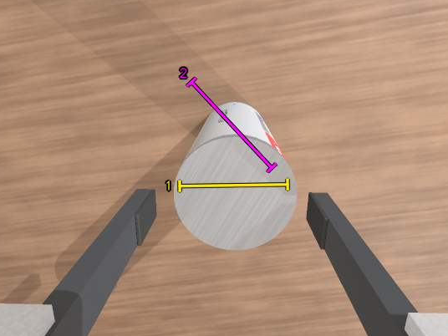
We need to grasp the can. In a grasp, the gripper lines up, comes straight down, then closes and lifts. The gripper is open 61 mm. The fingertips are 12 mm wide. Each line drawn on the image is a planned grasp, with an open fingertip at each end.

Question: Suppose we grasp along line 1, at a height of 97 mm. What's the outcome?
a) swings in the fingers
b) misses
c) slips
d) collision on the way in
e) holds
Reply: e
